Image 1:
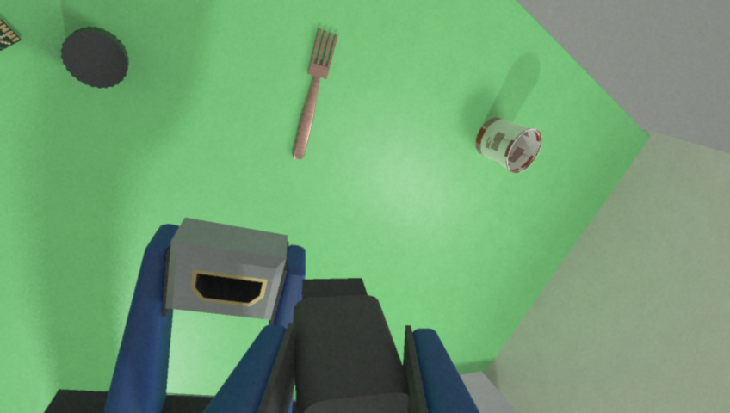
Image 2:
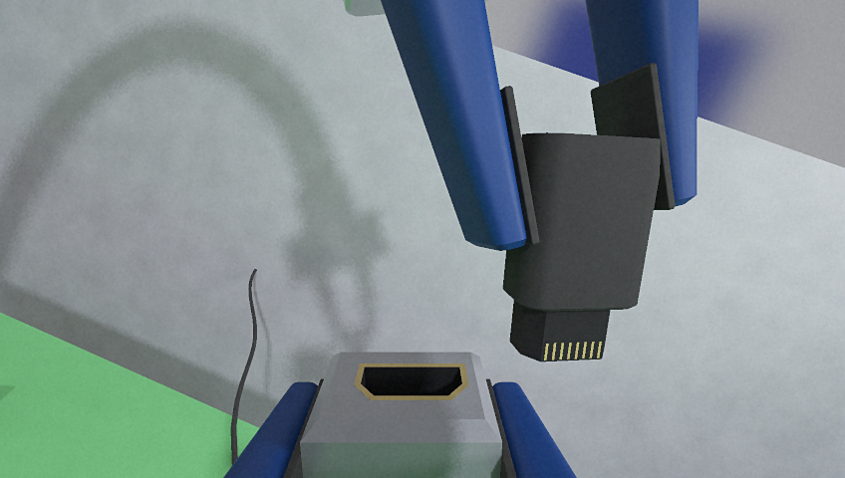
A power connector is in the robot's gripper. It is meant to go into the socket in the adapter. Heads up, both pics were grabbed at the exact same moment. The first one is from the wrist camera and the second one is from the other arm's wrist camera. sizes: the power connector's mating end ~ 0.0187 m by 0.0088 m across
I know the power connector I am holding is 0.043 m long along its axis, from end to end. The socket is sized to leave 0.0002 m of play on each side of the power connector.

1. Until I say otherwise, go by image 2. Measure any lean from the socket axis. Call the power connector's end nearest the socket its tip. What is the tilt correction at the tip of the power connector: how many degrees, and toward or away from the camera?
4° away from the camera
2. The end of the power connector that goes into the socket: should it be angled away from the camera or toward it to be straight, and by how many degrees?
Away from the camera, 4°
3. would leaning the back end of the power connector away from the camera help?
no
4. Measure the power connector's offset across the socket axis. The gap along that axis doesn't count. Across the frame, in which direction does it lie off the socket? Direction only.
right
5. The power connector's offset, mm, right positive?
28.6 mm
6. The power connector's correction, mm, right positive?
-28.6 mm
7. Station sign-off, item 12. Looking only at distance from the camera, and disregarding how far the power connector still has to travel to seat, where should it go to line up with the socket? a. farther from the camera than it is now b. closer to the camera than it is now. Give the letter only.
b
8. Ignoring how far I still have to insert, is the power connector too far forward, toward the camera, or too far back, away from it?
It's too far back.
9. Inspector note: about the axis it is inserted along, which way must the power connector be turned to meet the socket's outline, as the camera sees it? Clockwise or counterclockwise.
clockwise
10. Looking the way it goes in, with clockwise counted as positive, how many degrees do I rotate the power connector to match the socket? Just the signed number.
+10
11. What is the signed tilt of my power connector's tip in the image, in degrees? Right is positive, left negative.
-2°
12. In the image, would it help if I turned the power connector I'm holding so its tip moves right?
Yes
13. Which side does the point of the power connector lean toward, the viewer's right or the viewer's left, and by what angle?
The viewer's left, 2°
